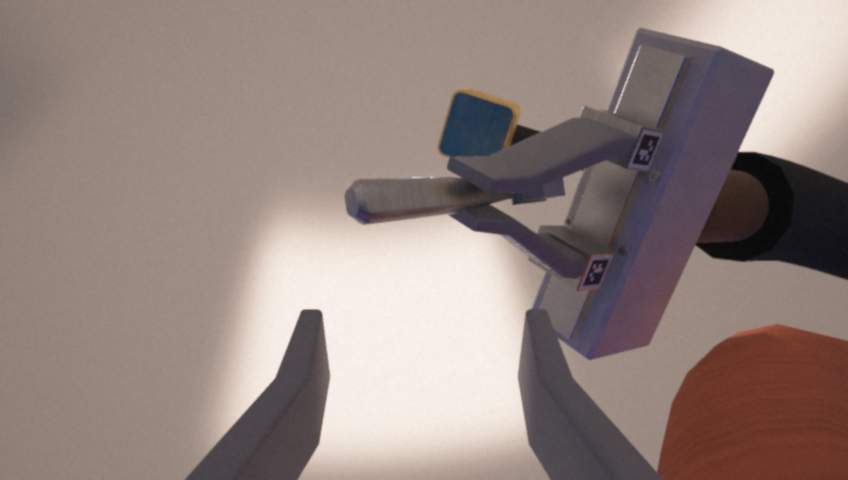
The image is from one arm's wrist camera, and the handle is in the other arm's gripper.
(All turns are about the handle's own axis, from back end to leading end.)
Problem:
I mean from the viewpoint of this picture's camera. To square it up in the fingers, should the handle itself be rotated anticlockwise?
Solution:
no
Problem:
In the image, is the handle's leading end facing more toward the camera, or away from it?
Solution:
toward
